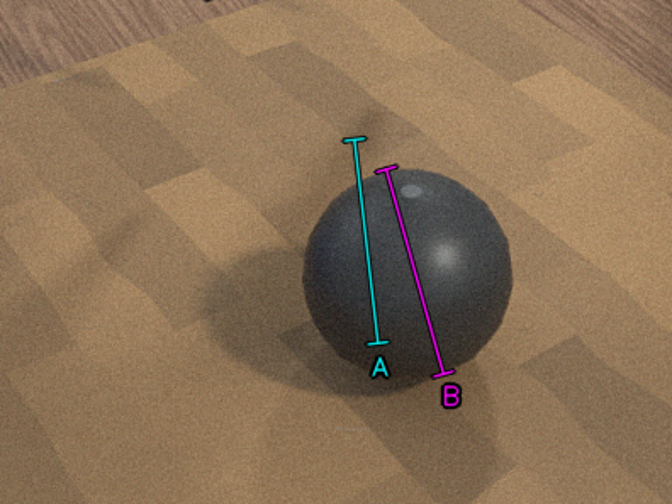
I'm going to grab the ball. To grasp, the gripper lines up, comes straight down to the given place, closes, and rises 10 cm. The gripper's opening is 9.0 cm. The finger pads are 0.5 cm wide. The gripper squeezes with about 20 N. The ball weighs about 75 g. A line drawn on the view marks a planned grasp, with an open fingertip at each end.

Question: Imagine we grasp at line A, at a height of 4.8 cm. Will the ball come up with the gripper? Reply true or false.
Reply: false
